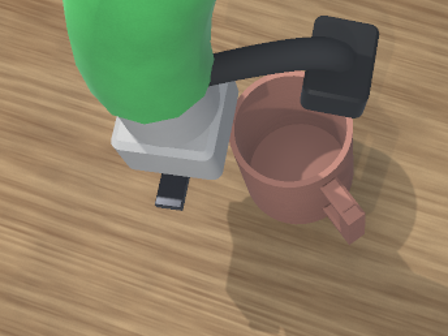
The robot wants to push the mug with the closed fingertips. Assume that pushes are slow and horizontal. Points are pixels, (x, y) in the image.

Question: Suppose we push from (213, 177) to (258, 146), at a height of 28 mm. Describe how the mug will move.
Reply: It slides, and turns clockwise by about 30° (seen from above).
